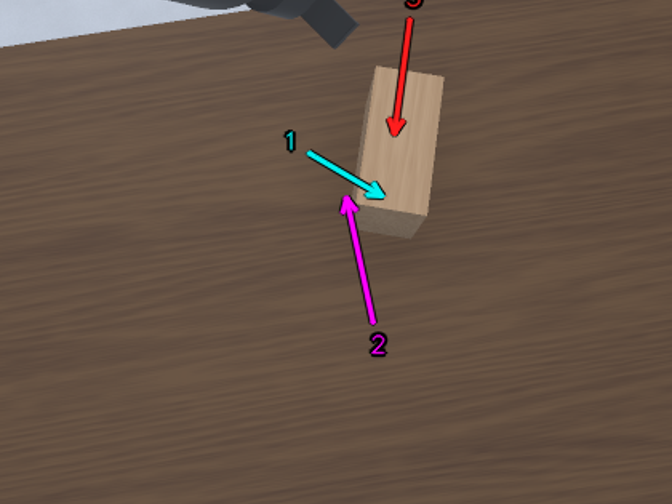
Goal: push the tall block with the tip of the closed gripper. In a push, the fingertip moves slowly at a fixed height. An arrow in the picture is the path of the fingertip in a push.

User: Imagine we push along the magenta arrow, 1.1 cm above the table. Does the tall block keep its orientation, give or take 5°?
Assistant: No

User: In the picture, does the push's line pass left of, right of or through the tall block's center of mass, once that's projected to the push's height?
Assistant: Left of it

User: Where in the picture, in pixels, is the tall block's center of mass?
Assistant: (394, 155)

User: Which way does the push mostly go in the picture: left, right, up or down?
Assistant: up

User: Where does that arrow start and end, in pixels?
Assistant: From (373, 322) to (346, 198)
